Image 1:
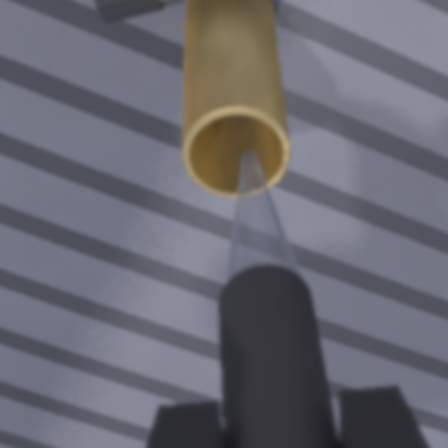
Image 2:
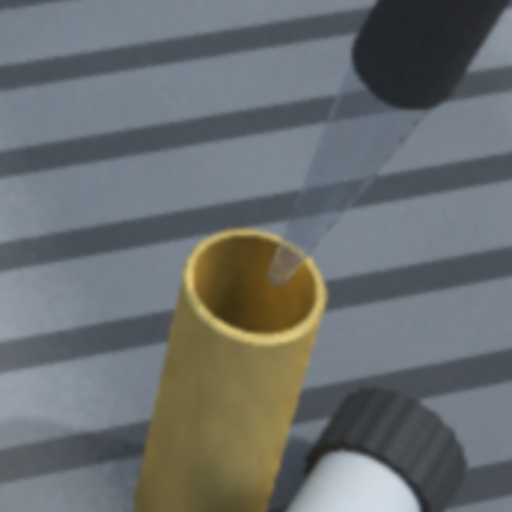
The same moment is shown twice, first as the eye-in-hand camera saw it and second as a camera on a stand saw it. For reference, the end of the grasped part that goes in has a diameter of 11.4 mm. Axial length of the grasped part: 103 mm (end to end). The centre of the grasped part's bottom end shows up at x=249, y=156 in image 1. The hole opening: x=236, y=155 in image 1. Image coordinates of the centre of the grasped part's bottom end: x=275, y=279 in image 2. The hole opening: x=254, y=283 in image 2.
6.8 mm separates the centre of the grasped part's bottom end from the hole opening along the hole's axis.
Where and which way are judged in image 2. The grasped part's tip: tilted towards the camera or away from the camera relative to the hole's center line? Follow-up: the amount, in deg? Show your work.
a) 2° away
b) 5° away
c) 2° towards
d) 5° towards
If it were straight, the grasped part would be seen about 40° from end-on
It's seen about 35° from end-on
Its rear end leans 40 - 35 = 5° towards the camera, so its tip points away from the camera
Final answer: b
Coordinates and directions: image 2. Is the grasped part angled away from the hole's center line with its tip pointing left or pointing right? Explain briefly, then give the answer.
Tip at x=275, y=279
50 mm back along its center line: x=402, y=67
If it were straight, that would be at x=343, y=17
The difference has a component of 68.7 px right
At about 8.67 px/mm, that's 68.7 / 8.67 = 7.9 mm
Its rear end leans asin(7.9 / 50) = 9° that way, so its tip points left
Final answer: left
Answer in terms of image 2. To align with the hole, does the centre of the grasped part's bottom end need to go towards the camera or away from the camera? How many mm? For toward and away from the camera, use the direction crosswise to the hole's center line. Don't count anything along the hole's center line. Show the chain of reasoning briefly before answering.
Image 2: tip at x=275, y=279, hole at x=254, y=283
Image 1: tip at x=249, y=156, hole at x=236, y=155
Let g be the gap along the axis, d the offset away from image 2's camera, and s the offset to the right in image 2
s ≈ 2.6 mm
In image 2 it looks 1.3 mm out along the axis: 0.64 g + 0.77 d = 1.3
In image 1 it looks 2.2 mm across the axis (right is positive): -0.88 d - 0.47 s = 2.2
Solving: g = 6.7 mm, d = -3.9 mm
Final answer: away, 3.9 mm
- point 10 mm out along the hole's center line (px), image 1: x=238, y=187
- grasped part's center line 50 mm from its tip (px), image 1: x=265, y=304
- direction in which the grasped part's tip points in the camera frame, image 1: [-0.10, -0.42, 0.90]
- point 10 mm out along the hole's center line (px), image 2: x=266, y=237
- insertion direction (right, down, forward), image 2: [-0.05, 0.74, 0.67]
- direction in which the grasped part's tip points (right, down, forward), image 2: [-0.16, 0.63, 0.76]
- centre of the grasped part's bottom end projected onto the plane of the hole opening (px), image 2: x=267, y=310
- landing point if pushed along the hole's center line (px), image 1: x=248, y=135
